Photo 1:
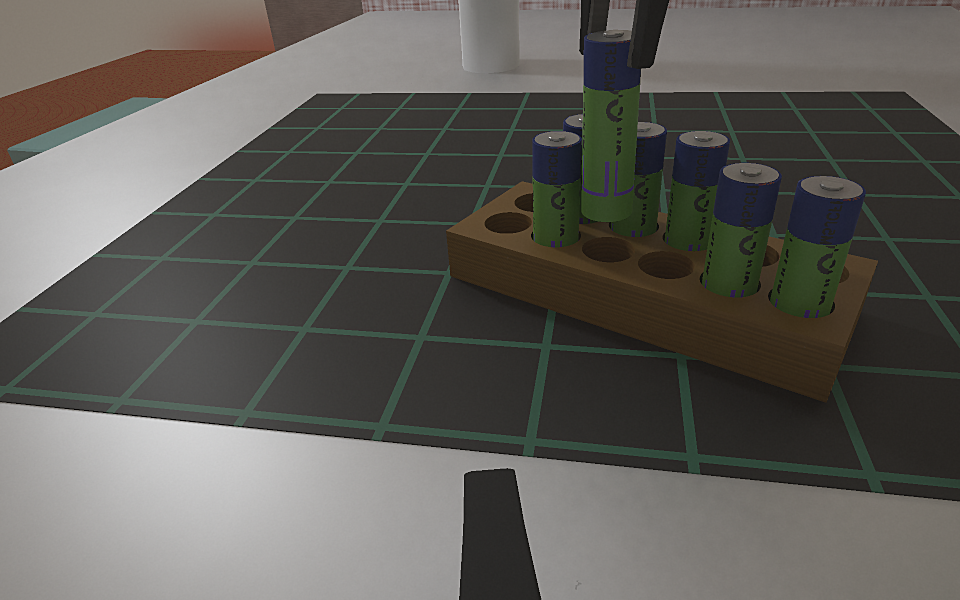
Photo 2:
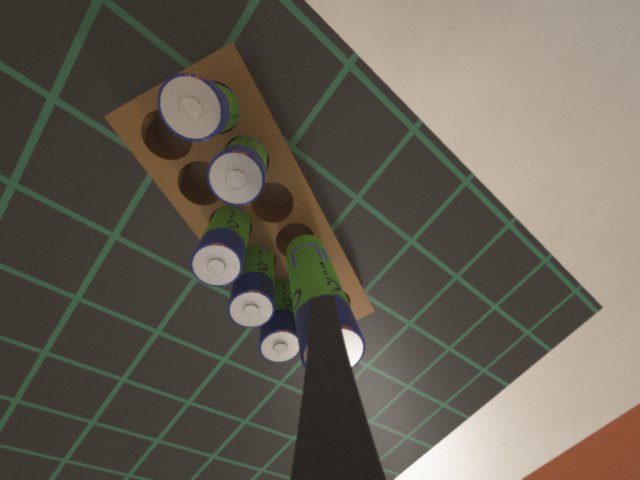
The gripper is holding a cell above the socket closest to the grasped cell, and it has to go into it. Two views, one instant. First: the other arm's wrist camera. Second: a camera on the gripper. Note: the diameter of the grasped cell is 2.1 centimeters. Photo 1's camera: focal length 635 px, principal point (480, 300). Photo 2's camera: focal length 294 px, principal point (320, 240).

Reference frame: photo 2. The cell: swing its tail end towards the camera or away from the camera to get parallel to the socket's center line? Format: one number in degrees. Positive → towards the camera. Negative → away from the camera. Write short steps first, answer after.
If it were straight, the cell would be seen about 27° from end-on
It's seen about 28° from end-on
Its tail end leans 28 - 27 = 1° away from the camera, so its tip points towards the camera
Answer: 1
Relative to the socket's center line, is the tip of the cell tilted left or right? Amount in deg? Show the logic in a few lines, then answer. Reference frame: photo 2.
Tip at (305, 252)
30 mm back along its center line: (314, 283)
If it were straight, that would be at (312, 283)
The difference has a component of 1.5 px right
At about 2.3 px/mm, that's 1.5 / 2.3 = 0.7 mm
Its tail end leans asin(0.7 / 30) = 1° that way, so its tip points left
Answer: Left, 1°
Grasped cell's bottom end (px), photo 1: (606, 211)
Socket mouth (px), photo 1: (608, 249)
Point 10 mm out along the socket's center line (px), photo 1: (609, 229)
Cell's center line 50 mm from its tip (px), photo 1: (611, 91)
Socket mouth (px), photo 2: (295, 241)
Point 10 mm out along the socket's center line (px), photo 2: (296, 248)
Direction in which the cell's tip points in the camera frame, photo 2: [-0.17, -0.41, 0.90]
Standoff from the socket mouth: 20.3 mm
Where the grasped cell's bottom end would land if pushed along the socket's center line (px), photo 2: (302, 237)
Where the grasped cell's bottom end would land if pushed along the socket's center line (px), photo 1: (604, 253)
